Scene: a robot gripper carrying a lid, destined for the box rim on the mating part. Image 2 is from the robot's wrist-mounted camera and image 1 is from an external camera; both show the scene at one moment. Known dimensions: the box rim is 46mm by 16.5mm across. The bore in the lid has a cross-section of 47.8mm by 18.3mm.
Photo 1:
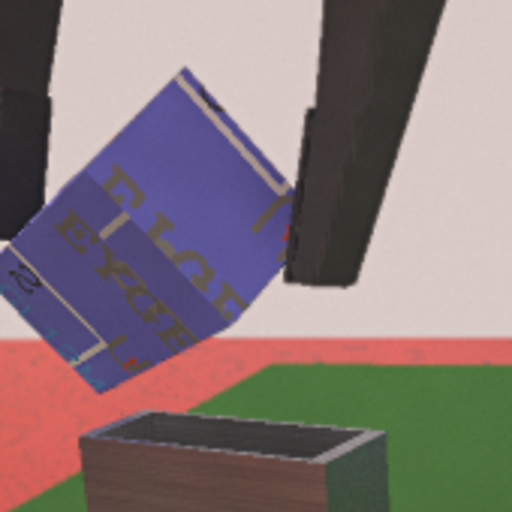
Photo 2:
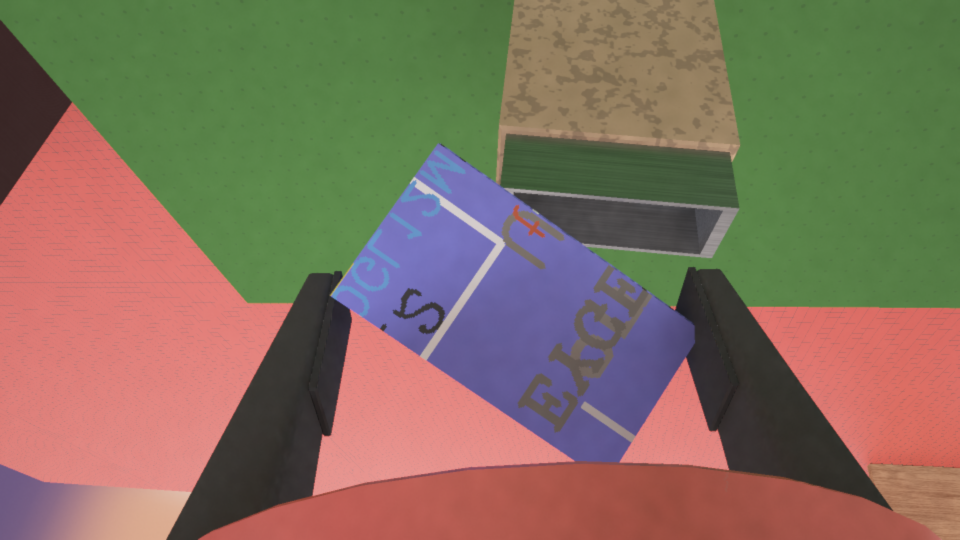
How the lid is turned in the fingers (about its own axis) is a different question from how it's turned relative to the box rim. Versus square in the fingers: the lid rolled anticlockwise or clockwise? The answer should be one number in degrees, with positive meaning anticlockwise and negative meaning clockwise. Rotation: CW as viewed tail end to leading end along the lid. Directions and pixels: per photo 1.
-8
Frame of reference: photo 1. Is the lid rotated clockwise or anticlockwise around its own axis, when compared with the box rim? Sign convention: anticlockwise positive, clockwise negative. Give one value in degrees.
-18
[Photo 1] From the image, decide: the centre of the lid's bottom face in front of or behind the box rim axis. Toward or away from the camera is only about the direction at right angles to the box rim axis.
behind
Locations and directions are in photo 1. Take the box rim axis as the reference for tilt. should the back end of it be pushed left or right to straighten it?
right
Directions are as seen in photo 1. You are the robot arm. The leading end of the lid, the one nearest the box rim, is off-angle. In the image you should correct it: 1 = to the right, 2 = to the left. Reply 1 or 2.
2
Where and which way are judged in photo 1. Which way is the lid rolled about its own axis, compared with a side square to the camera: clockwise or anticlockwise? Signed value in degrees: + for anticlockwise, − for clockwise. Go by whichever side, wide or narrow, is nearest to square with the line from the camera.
28
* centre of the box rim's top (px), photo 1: (225, 433)
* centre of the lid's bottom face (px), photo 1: (200, 316)
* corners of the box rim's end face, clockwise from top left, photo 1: (77, 435), (143, 409), (386, 431), (324, 463)
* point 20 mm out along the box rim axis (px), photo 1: (213, 301)
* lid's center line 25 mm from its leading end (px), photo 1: (89, 198)
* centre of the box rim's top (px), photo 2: (610, 224)
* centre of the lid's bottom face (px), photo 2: (556, 243)
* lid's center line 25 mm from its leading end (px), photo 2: (476, 362)
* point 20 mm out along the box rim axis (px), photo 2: (612, 308)
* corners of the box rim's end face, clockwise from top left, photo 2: (499, 187), (739, 208), (711, 258), (496, 238)
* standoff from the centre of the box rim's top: 14.9 mm
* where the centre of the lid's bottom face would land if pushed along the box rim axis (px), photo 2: (559, 180)
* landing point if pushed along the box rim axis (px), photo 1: (209, 408)
